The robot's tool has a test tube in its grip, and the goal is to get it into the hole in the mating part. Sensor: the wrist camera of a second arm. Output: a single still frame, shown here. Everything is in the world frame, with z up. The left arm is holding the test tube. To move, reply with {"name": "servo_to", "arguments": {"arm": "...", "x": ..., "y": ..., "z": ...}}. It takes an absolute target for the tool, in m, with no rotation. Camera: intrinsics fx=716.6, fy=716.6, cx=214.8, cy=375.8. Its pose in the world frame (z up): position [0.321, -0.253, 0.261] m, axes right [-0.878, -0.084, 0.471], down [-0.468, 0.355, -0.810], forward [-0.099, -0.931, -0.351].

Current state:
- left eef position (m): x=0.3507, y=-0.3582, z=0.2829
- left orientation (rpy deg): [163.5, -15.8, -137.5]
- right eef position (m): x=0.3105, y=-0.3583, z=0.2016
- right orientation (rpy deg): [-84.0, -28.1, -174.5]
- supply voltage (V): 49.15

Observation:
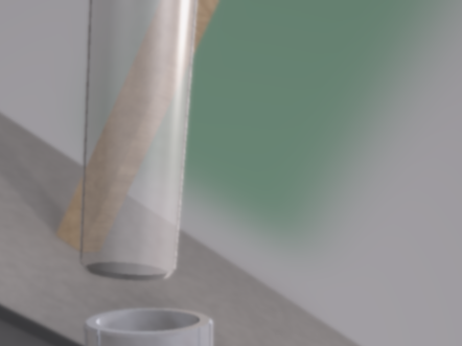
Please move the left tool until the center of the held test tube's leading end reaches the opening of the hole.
{"name": "servo_to", "arguments": {"arm": "left", "x": 0.3445, "y": -0.3547, "z": 0.2789}}

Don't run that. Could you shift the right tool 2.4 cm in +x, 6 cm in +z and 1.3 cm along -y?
{"name": "servo_to", "arguments": {"arm": "right", "x": 0.3345, "y": -0.3713, "z": 0.2616}}
